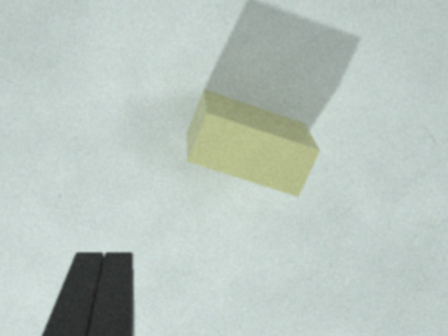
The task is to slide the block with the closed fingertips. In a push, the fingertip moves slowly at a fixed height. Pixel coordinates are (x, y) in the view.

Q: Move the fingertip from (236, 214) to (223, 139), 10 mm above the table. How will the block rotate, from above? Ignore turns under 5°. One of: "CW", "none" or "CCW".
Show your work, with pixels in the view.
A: In the view, it goes mostly up.
The center of mass is at (249, 141). Projected to the push's height, it's at (248, 136).
The push's line passes left of the center of mass.
Pushing up, left of the center of mass, turns it clockwise.
Answer: CW
